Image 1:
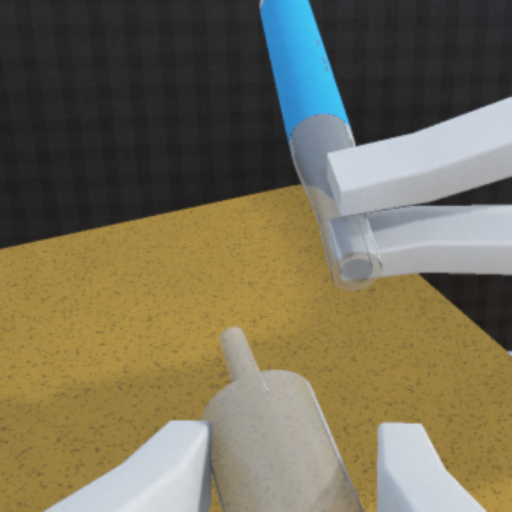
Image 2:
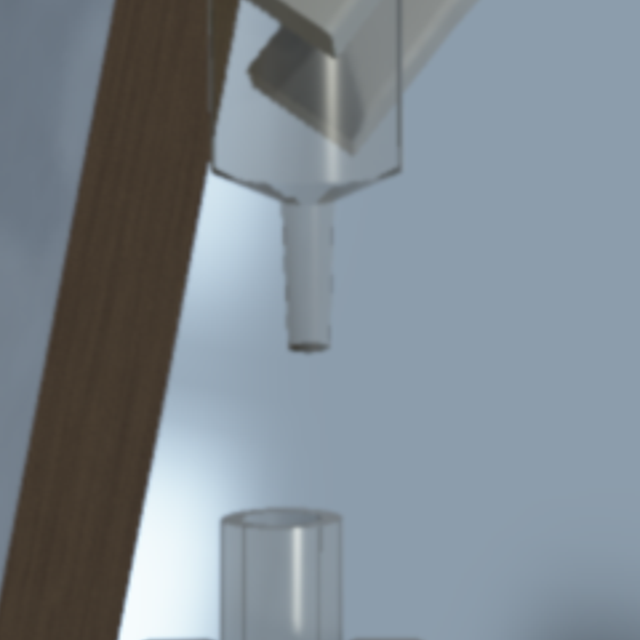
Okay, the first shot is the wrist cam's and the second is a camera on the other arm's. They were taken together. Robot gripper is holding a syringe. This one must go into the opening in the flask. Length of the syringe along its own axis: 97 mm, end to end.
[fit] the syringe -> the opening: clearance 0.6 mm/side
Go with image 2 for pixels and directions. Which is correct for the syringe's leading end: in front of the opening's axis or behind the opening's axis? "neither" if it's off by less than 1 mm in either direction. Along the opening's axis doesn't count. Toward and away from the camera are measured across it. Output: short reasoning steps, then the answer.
Image 2: tip at [309, 347], opening at [281, 518]
Image 1: tip at [231, 335], opening at [356, 271]
Let g be the gap along the axis, d the offset away from image 2's camera, and s the offset to the right in image 2
s ≈ 2.4 mm
In image 2 it looks 16.4 mm out along the axis: 0.99 g + 0.17 d = 16.4
In image 1 it looks -24.1 mm across the axis (right is positive): -0.99 d + 0.11 s = -24.1
Solving: g = 12.3 mm, d = 24.6 mm
=> behind
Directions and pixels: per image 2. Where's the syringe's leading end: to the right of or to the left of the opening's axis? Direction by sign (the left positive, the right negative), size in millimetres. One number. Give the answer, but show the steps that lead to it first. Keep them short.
Tip at [309, 347], opening at [281, 518]
Gap along the axis ≈ 12.4 mm
Pushed straight in, it lands at [308, 474]
Its miss has a component of 26.6 px to the right
Scale that way ≈ 11.1 px/mm
Offset = 26.6 / 11.1 = 2.4 mm
=> -2.4
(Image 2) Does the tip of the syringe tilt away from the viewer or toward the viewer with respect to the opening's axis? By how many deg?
away, 10°
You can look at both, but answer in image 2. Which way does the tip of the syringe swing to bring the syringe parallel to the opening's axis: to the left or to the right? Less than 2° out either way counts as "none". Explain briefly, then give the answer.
Tip at [309, 347]
20 mm back along its center line: [307, 146]
If it were straight, that would be at [310, 145]
The difference has a component of 2.9 px to the left
At about 10.21 px/mm, that's 2.9 / 10.21 = 0.3 mm
Its tail end leans asin(0.3 / 20) = 1° that way, so its tip points to the right
=> none
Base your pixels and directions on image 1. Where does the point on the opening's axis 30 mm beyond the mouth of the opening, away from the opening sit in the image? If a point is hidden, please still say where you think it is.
[390, 394]
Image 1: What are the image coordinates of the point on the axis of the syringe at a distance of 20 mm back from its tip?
[262, 424]
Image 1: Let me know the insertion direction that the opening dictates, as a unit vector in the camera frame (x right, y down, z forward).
[-0.20, -0.57, 0.80]
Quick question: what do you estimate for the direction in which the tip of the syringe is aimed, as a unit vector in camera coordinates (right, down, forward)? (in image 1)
[-0.37, -0.54, 0.76]
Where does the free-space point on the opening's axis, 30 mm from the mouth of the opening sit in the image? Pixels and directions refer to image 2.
[283, 154]
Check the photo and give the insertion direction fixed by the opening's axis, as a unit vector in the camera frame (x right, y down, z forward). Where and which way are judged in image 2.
[0.00, 1.00, -0.05]
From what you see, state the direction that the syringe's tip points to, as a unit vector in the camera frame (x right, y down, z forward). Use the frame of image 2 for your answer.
[0.00, 0.99, 0.12]
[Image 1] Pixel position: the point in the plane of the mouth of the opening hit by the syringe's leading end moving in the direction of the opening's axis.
[227, 287]
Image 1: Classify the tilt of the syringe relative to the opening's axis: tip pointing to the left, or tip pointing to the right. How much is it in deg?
left, 10°
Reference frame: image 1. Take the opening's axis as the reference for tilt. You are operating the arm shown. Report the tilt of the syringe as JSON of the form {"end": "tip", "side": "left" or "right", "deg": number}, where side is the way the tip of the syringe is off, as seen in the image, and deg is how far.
{"end": "tip", "side": "left", "deg": 10}
